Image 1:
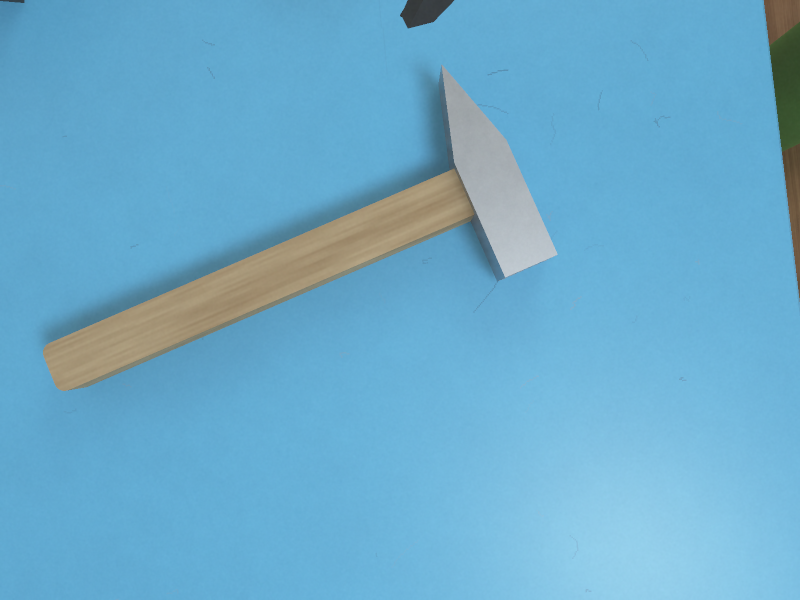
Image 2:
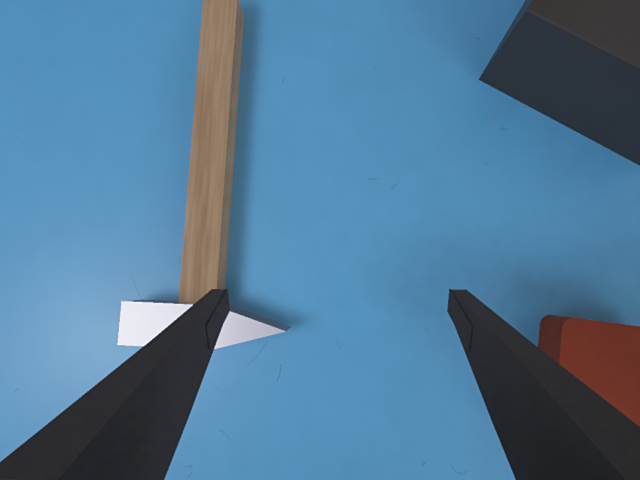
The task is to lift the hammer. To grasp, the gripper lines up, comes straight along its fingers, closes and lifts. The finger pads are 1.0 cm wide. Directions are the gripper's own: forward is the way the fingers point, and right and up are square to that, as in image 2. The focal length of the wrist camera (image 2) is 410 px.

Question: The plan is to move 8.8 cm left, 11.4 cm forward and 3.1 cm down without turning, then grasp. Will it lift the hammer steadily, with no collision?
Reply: Yes.

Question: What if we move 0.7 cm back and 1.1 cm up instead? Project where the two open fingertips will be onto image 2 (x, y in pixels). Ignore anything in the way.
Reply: (222, 280) and (455, 280)

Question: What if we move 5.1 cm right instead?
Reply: (358, 299) and (583, 300)

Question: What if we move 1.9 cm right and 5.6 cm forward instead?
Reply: (292, 251) and (458, 250)

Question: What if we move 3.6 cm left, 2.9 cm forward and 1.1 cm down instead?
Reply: (171, 292) and (352, 292)

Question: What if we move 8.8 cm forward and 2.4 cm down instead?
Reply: (267, 269) and (407, 268)
